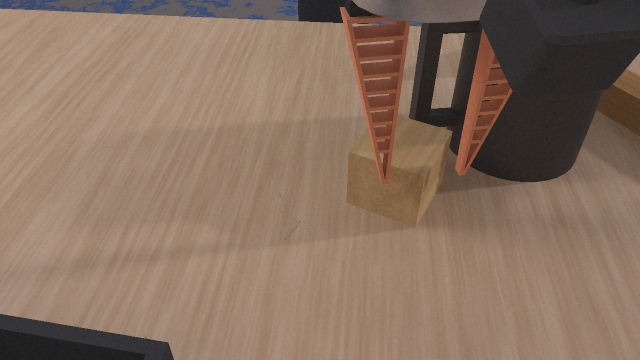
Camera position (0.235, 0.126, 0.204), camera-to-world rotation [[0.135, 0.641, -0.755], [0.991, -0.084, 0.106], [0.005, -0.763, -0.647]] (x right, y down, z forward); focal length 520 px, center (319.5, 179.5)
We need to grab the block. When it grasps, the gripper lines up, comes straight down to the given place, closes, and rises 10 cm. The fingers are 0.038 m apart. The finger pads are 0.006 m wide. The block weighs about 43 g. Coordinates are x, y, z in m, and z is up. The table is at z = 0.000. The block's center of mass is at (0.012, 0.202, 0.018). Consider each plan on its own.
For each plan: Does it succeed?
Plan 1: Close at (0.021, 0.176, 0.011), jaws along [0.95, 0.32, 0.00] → No
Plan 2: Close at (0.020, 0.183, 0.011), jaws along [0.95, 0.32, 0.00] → No
